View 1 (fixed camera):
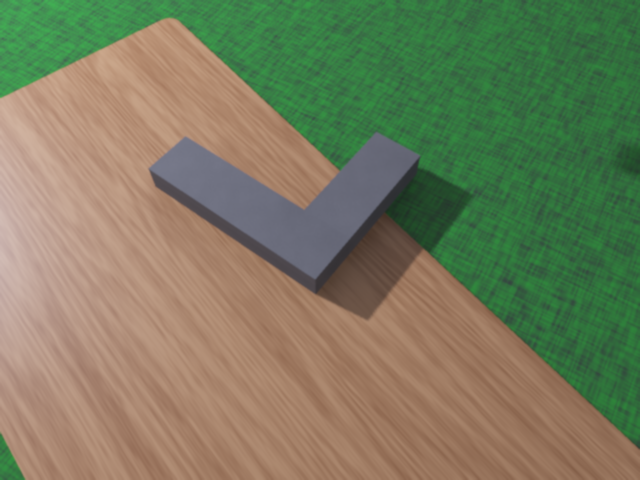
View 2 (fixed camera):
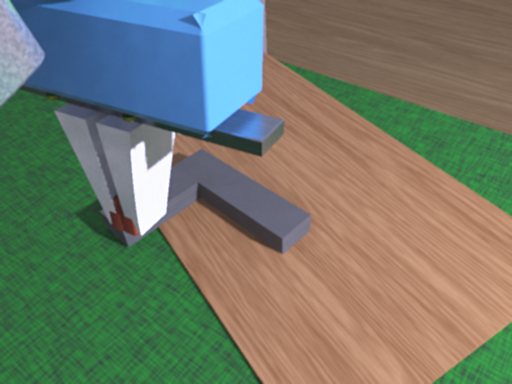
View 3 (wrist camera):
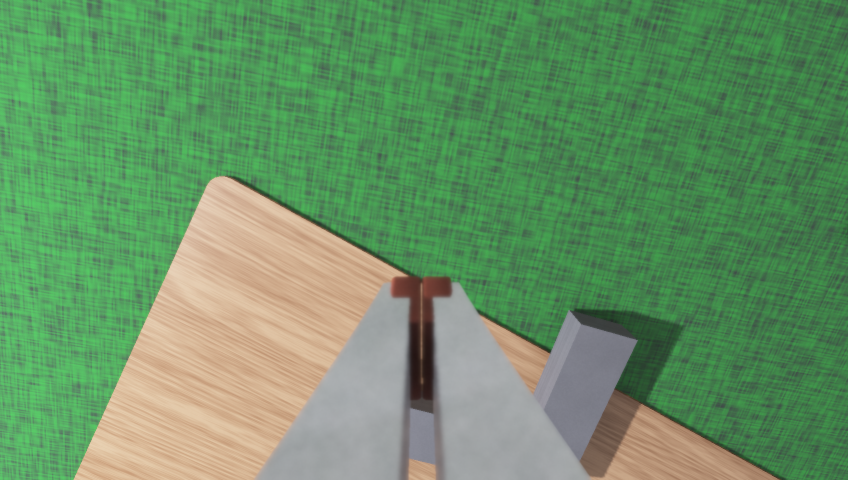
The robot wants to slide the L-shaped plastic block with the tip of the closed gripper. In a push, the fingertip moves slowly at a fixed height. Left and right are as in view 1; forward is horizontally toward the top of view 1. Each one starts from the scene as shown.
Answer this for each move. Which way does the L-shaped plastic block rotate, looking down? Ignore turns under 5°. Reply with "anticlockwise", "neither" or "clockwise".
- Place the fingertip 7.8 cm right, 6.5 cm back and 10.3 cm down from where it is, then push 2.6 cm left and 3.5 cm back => clockwise
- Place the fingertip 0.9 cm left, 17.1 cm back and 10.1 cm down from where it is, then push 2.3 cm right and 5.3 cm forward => anticlockwise
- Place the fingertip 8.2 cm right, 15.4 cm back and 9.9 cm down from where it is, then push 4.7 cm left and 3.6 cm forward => anticlockwise
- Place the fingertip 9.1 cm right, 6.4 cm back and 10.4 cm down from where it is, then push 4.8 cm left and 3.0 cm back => neither
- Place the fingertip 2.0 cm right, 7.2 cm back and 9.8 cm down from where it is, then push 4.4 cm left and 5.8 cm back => anticlockwise
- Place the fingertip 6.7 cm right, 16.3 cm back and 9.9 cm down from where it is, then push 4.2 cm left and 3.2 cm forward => neither
